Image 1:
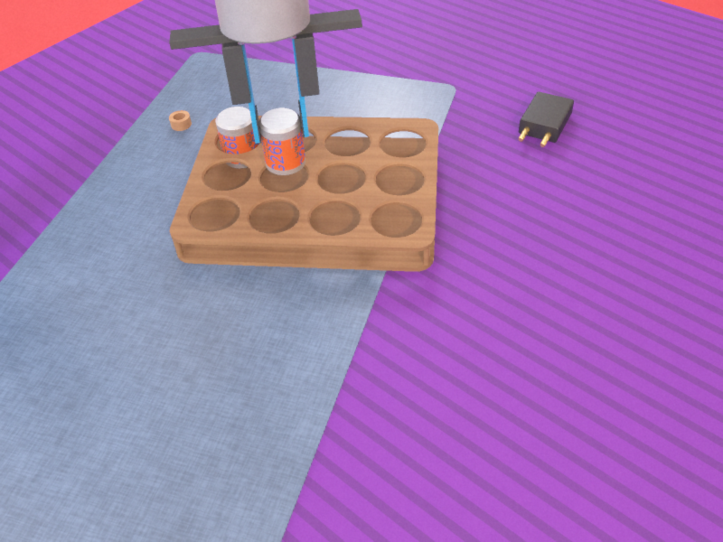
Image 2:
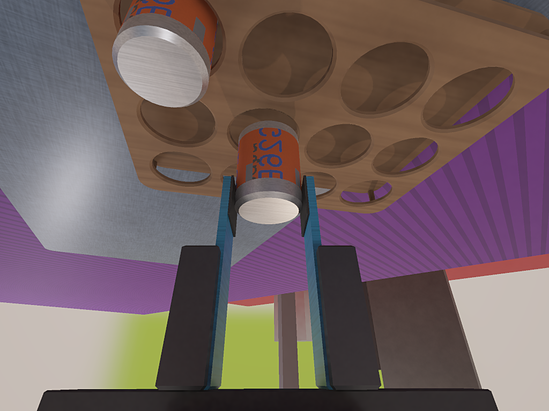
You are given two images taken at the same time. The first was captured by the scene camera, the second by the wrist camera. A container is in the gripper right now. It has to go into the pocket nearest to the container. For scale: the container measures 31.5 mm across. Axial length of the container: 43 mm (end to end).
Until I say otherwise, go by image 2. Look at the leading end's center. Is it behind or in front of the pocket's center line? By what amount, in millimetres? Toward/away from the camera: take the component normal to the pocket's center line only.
in front, 5.1 mm
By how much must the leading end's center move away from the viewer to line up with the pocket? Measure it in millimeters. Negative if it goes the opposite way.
5.1
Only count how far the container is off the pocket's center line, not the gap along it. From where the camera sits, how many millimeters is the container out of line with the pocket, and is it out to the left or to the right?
2.7 mm, to the right
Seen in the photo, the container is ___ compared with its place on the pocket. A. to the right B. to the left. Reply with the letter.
A
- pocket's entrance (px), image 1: [283, 175]
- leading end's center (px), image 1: [285, 164]
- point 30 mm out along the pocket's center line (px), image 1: [279, 144]
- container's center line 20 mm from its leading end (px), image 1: [283, 143]
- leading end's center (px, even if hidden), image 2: [268, 139]
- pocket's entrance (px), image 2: [263, 136]
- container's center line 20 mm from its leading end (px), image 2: [268, 170]
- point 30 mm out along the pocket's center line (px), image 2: [262, 181]
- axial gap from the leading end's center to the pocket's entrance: 6.7 mm
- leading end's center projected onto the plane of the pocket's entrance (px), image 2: [268, 129]
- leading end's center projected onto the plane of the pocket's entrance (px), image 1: [286, 170]
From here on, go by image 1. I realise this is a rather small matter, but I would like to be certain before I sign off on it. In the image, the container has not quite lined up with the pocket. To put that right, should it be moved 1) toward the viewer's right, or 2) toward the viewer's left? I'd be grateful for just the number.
2
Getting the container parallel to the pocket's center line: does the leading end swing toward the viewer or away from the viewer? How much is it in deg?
0 degrees
